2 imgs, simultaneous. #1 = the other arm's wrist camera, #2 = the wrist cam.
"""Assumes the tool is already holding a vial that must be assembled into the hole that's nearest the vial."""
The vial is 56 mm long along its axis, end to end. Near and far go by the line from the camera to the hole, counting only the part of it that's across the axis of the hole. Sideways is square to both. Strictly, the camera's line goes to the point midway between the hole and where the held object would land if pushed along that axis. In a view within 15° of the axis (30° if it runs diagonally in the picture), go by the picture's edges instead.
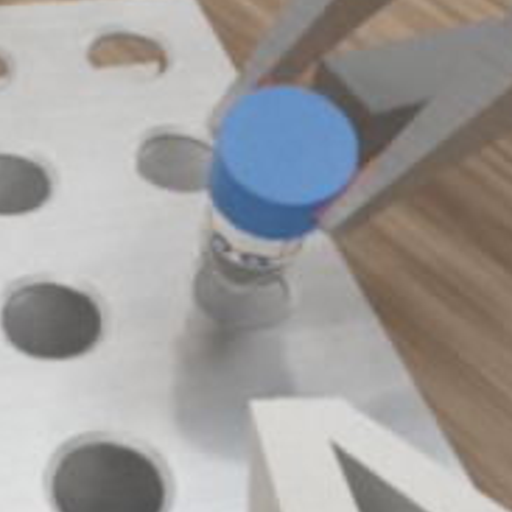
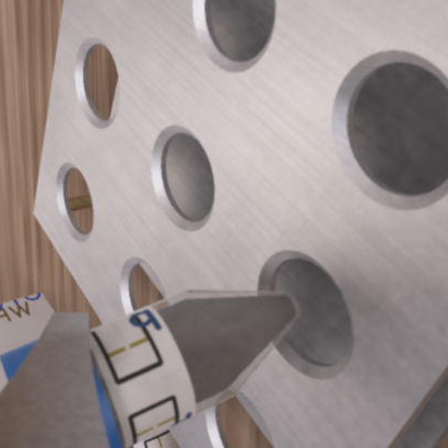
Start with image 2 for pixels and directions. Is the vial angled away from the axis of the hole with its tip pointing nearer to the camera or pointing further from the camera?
nearer
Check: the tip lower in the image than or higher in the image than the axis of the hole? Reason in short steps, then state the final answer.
Tip at (292, 304), hole at (301, 314)
Gap along the axis ≈ 0.9 mm
Pushed straight in, it lands at (295, 303)
Its miss has a component of 12.6 px toward the top of the picture
Scale that way ≈ 5.28 px/mm
Offset = 12.6 / 5.28 = 2.4 mm
Final answer: higher
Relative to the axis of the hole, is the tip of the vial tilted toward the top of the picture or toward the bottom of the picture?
up
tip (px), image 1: (232, 281)
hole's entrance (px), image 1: (242, 286)
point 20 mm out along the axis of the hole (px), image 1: (259, 221)
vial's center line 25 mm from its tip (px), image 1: (254, 226)
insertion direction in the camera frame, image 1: [-0.09, 0.66, 0.74]
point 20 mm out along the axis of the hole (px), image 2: (222, 345)
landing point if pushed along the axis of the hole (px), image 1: (231, 284)
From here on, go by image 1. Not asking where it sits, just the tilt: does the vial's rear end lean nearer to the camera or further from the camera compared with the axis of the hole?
nearer
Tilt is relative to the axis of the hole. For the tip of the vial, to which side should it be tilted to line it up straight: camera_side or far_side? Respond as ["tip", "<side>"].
["tip", "camera_side"]
